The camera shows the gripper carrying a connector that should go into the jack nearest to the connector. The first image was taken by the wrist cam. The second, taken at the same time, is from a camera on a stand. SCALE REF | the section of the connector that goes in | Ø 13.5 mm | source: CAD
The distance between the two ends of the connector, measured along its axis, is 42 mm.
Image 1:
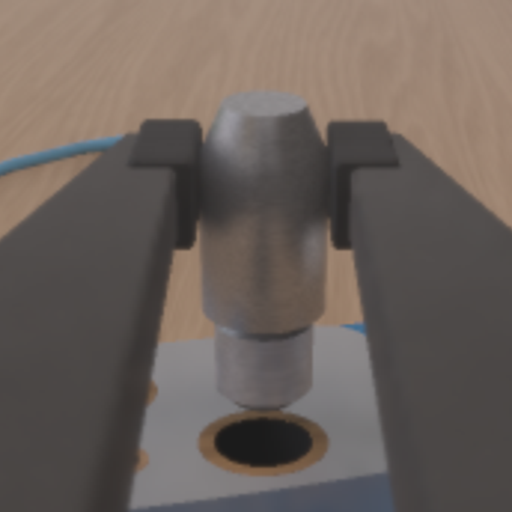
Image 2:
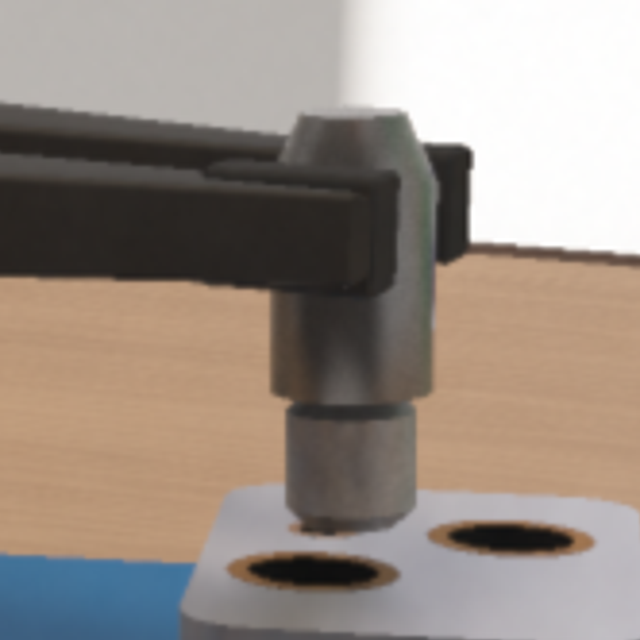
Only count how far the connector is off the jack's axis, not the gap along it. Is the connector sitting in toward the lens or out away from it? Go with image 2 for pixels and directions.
in

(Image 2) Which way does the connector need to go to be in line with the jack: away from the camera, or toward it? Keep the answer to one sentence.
It needs to go away from the camera.

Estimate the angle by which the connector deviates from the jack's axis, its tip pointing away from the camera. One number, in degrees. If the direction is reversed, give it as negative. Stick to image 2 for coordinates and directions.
-1

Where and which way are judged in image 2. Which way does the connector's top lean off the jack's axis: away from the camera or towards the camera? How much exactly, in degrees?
away, 1 degree

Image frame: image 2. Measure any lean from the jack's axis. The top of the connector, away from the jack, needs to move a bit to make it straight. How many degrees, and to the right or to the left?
2° to the right

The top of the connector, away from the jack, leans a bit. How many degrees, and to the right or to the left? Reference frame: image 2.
2° to the left

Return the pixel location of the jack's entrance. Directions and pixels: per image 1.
[263, 441]

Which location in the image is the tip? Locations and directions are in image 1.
[263, 394]

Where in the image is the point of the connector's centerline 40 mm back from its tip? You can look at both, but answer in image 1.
[263, 120]

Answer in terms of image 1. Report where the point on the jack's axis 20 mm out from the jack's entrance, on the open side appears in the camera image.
[263, 311]

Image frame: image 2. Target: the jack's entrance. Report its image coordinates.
[313, 571]

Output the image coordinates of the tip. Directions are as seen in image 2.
[349, 523]

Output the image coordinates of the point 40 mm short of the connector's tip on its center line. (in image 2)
[353, 135]

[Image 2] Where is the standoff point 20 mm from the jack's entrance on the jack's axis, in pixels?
[321, 382]

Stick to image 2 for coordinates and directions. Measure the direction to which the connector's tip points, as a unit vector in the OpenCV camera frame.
[0.02, 0.97, 0.24]

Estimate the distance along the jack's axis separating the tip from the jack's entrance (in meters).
0.0055 m

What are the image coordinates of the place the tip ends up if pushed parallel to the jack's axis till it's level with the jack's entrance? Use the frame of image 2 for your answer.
[347, 575]

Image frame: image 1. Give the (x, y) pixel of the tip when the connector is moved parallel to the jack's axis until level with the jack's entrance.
[263, 428]
